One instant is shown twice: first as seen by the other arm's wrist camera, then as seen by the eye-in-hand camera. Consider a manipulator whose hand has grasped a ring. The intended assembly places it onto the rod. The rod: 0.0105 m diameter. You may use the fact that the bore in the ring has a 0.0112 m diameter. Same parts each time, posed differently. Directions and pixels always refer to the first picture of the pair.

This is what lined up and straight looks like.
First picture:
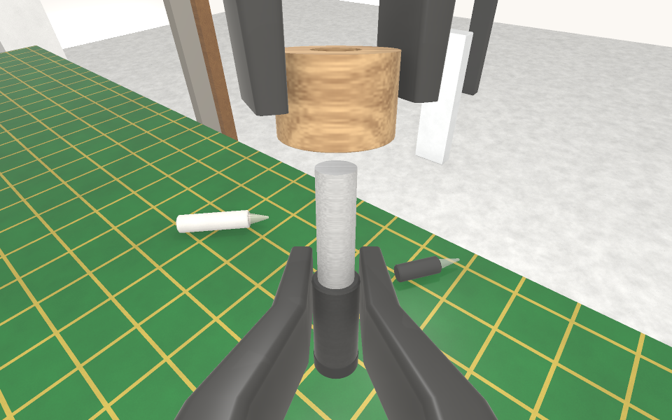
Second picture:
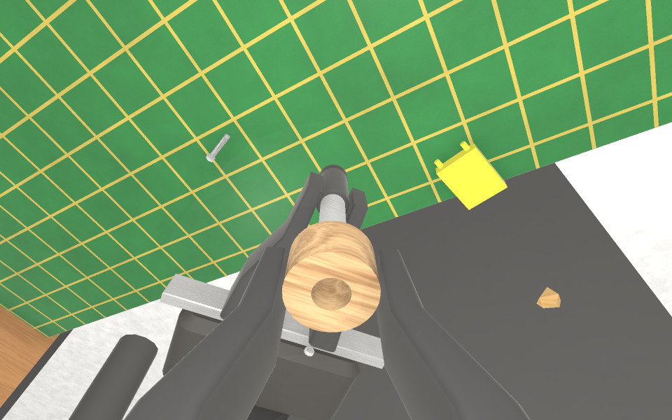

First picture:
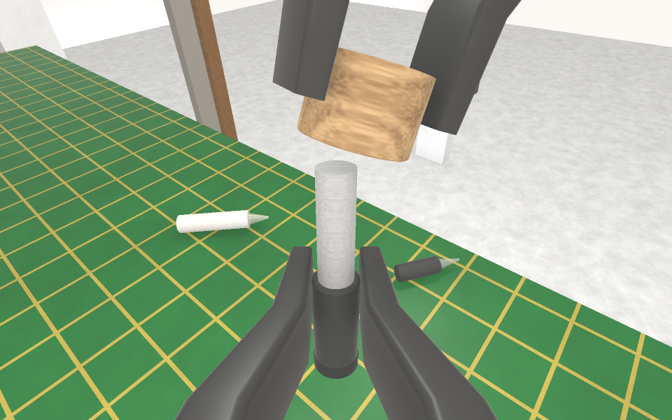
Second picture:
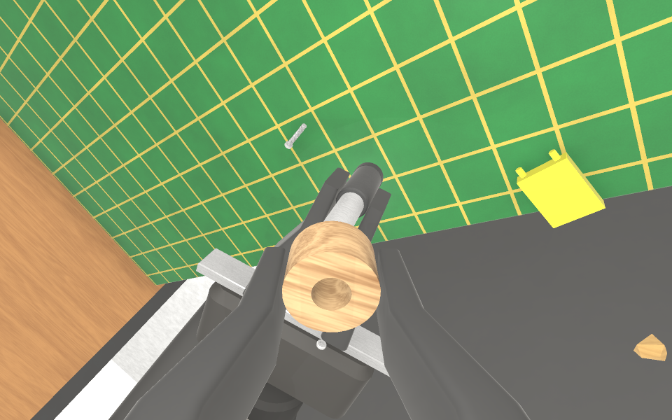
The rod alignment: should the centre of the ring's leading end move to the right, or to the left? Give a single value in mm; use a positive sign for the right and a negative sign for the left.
-4

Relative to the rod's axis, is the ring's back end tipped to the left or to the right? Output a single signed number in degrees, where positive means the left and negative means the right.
-15.1

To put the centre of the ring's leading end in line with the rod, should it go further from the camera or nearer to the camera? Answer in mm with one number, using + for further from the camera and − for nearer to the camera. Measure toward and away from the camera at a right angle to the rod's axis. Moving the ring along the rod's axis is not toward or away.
0

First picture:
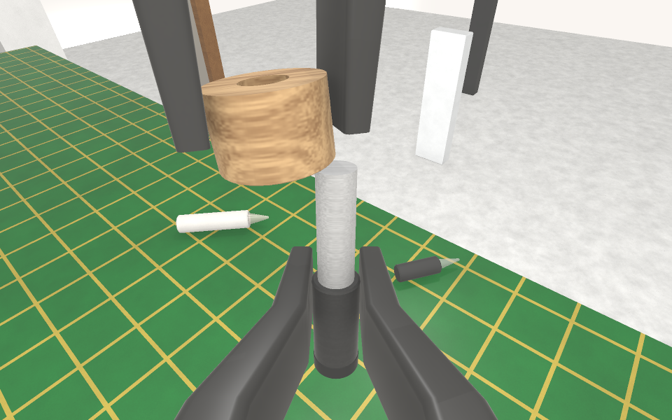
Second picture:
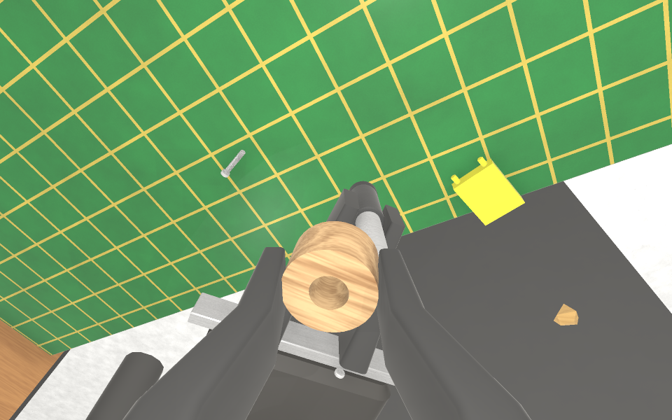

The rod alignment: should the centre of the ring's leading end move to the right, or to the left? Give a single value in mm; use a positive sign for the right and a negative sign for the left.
14

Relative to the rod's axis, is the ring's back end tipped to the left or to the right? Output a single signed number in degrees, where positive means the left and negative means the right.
6.0

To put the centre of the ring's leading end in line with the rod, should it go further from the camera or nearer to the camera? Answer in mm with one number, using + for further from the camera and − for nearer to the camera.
1

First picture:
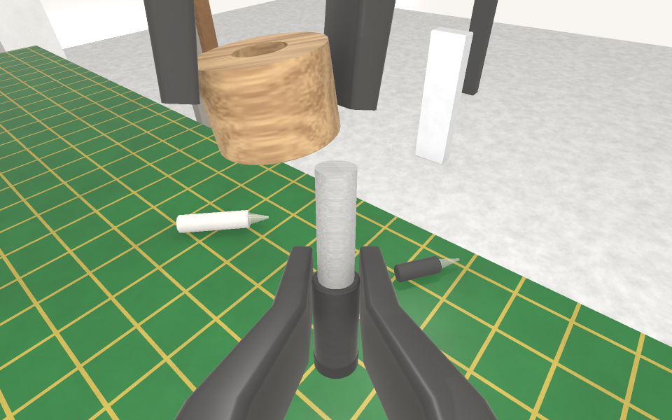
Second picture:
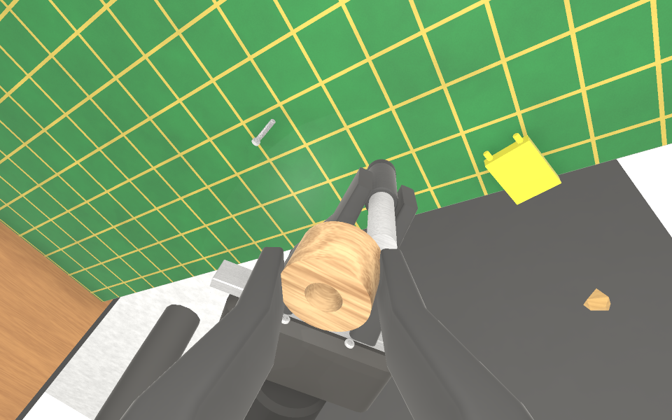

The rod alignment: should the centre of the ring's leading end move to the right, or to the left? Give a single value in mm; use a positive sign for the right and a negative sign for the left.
13

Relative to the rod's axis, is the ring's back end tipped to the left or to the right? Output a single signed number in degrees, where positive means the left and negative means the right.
8.5

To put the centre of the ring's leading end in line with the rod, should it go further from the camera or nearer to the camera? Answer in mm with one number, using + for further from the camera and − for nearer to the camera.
2

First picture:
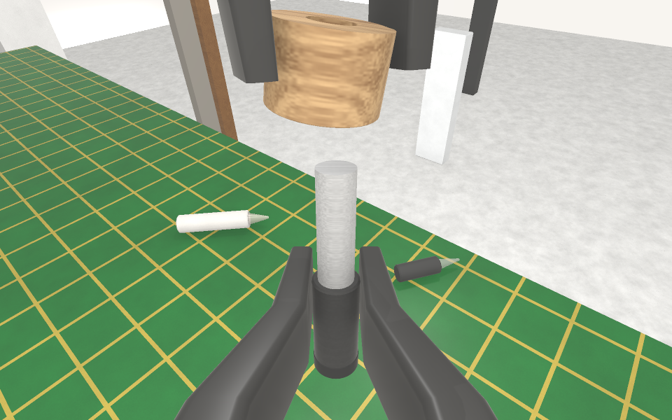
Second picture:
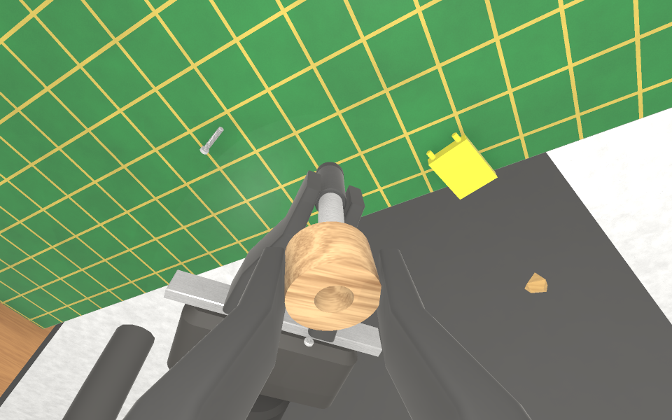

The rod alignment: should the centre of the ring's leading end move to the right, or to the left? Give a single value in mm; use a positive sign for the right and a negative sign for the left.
3

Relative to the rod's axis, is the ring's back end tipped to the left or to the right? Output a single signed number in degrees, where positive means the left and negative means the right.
-7.7

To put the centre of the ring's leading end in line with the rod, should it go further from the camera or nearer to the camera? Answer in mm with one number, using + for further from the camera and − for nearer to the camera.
-4

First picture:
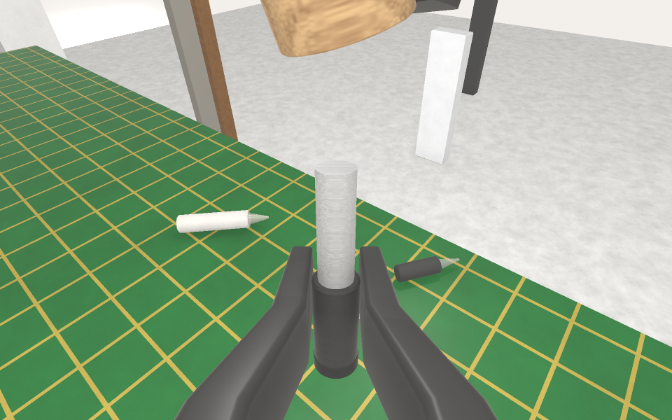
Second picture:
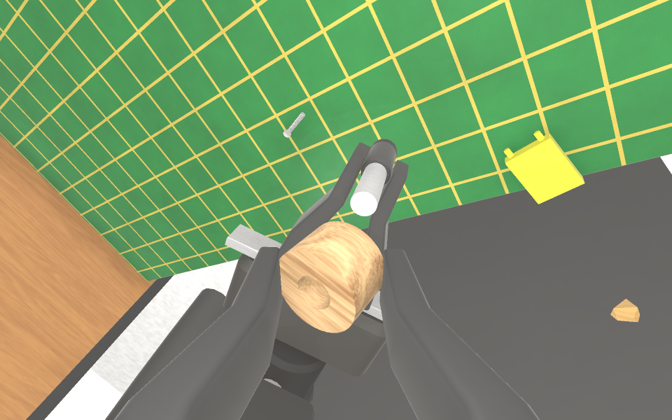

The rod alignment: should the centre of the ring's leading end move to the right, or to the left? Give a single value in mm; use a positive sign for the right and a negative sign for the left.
-2

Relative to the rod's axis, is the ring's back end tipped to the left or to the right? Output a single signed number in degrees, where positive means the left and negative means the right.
17.1

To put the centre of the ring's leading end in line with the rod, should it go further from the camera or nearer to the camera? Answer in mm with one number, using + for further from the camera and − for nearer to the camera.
5
